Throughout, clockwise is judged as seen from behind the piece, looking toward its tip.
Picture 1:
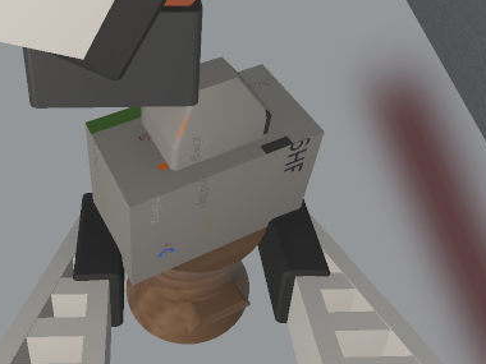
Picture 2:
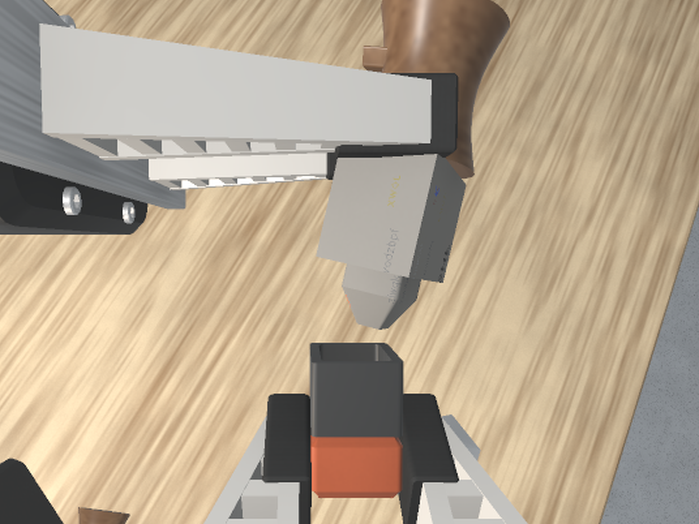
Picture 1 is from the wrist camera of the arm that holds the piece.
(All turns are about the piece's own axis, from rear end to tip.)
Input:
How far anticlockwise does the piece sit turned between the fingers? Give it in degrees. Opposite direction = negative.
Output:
-24.0

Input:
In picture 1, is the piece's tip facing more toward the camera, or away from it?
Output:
toward
